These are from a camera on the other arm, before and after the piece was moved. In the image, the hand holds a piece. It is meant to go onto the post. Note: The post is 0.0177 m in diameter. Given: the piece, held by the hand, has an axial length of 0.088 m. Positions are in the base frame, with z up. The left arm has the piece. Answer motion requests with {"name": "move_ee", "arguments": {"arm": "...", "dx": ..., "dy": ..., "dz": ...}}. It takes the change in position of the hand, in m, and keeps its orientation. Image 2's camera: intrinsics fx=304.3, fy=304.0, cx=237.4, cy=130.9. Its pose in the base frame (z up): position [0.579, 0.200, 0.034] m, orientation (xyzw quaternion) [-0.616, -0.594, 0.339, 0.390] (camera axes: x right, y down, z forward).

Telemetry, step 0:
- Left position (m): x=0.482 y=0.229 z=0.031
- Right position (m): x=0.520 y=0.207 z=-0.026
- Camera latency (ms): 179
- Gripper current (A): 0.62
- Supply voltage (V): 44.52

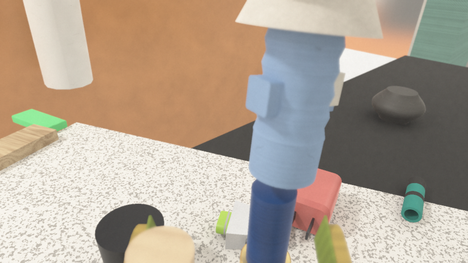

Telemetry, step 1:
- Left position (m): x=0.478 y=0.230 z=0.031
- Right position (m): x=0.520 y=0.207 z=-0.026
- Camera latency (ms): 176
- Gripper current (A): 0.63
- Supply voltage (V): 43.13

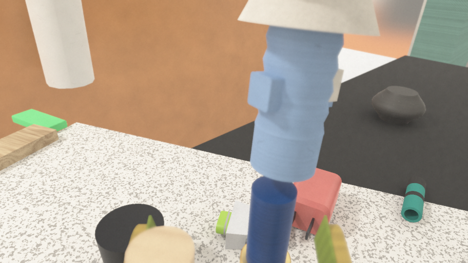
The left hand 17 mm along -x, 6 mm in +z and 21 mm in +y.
{"name": "move_ee", "arguments": {"arm": "left", "dx": -0.017, "dy": 0.021, "dz": 0.006}}
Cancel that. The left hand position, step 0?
x=0.482 y=0.229 z=0.031
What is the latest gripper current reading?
0.63 A
